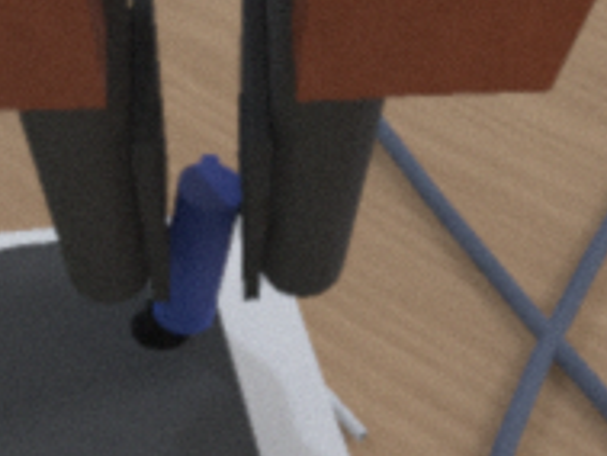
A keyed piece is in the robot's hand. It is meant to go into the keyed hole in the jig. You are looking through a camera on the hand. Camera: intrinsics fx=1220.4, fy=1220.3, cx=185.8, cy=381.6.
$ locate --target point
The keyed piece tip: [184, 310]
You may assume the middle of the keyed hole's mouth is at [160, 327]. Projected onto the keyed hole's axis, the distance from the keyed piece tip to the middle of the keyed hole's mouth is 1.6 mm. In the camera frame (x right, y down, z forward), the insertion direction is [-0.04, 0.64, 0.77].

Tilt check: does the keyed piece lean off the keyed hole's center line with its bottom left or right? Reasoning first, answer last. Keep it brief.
Bottom at [184, 310]
20 mm back along its center line: [204, 217]
If it were straight, that would be at [190, 210]
The difference has a component of 14.2 px right
At about 7.3 px/mm, that's 14.2 / 7.3 = 1.9 mm
Its top leans asin(1.9 / 20) = 5° that way, so its bottom points left
Answer: Left
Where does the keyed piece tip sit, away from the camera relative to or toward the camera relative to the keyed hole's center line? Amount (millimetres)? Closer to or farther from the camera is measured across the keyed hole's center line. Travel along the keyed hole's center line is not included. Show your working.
Bottom at [184, 310], keyed hole at [160, 327]
Gap along the axis ≈ 1.6 mm
Pushed straight in, it lands at [183, 317]
Its miss has a component of 11.4 px away from the camera
Scale that way ≈ 4.9 px/mm
Offset = 11.4 / 4.9 = 2.3 mm
Answer: 2.3 mm away
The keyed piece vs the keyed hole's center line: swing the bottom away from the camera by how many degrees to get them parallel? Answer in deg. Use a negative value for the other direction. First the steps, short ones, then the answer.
Bottom at [184, 310]
20 mm back along its center line: [204, 217]
If it were straight, that would be at [190, 210]
The difference has a component of 5.3 px toward the camera
At about 4.95 px/mm, that's 5.3 / 4.95 = 1.1 mm
Its top leans asin(1.1 / 20) = 3° that way, so its bottom points away from the camera
Answer: -3
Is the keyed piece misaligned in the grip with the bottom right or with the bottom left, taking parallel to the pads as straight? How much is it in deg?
10° left
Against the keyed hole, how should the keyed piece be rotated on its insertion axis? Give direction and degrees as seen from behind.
Anticlockwise 10°
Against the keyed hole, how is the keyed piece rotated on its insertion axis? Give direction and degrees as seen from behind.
Clockwise 10°
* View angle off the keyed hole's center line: 42°
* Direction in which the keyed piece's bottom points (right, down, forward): [-0.14, 0.59, 0.80]
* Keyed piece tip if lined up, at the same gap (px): [160, 320]
